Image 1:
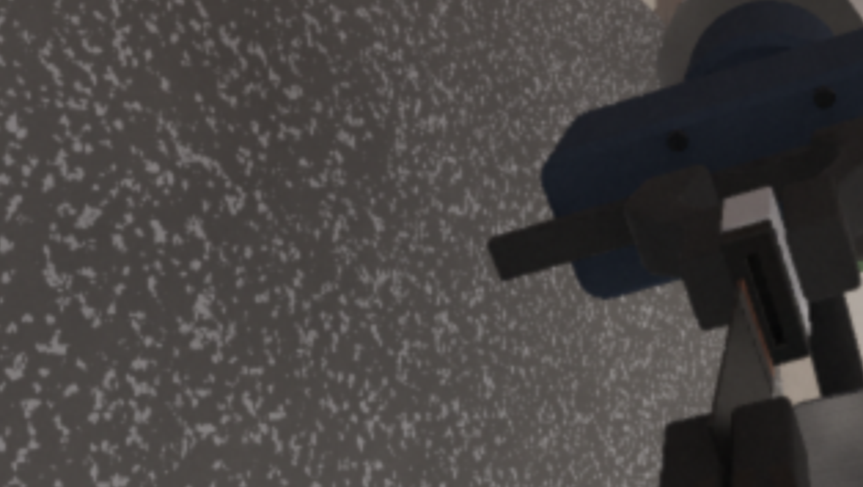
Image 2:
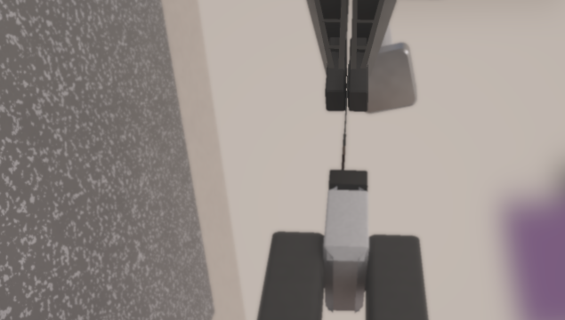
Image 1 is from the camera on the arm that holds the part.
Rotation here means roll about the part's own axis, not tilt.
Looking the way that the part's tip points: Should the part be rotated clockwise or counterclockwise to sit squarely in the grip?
clockwise
